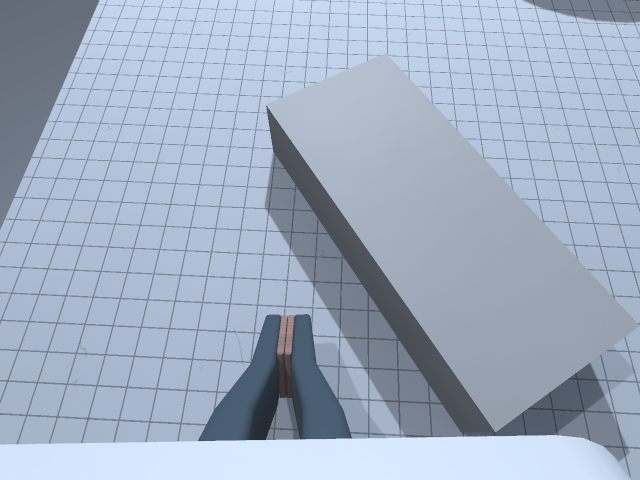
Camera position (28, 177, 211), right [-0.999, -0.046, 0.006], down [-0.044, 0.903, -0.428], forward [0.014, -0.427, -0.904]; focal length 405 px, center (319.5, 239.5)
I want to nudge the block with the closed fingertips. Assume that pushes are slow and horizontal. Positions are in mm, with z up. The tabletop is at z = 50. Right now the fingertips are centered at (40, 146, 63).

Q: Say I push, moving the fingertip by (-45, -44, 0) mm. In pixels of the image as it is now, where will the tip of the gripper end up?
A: (406, 233)

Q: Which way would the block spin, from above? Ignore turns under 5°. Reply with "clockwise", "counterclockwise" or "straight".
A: straight

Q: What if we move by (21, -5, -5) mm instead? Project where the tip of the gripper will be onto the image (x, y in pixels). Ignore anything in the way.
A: (236, 323)

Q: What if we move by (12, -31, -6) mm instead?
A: (266, 262)
